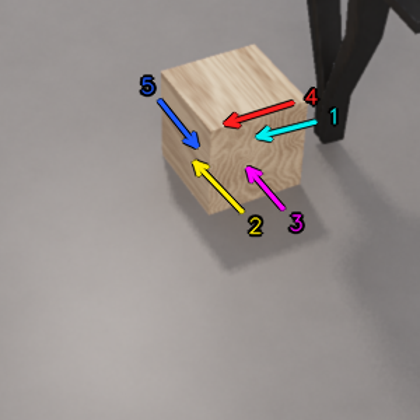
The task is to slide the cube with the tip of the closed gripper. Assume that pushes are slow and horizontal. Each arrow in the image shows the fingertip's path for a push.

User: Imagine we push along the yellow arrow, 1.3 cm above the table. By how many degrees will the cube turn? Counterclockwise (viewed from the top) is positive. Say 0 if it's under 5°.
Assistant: -42
